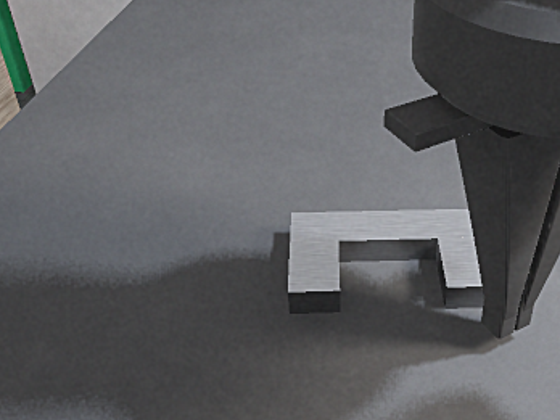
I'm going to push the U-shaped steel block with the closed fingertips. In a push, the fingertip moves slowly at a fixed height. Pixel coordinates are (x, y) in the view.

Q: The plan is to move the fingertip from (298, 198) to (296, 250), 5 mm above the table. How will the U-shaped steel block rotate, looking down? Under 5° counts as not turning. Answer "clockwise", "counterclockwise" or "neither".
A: counterclockwise
